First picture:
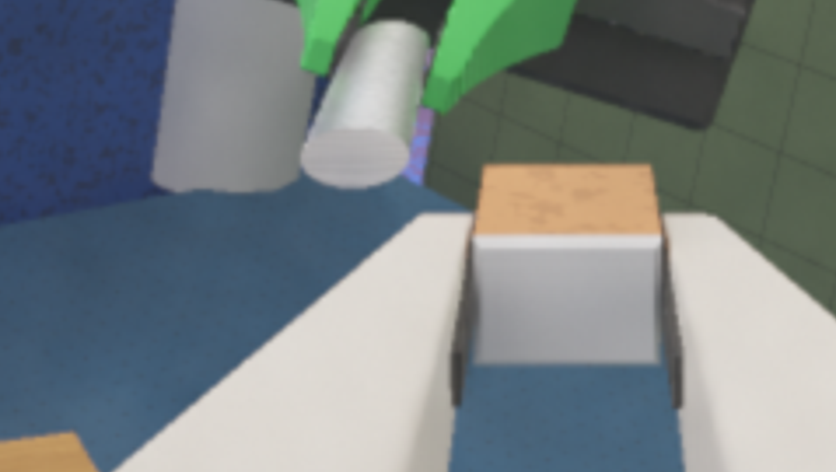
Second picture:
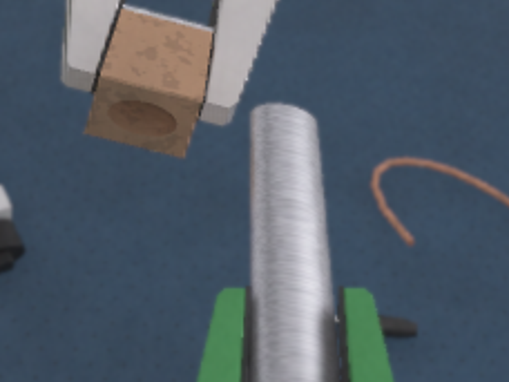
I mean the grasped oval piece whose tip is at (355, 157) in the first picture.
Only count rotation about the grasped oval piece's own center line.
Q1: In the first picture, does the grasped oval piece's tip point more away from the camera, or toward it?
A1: toward
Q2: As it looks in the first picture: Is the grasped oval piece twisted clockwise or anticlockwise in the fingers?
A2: anticlockwise
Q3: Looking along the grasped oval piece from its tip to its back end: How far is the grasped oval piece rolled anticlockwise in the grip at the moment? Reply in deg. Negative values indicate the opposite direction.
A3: 19.5
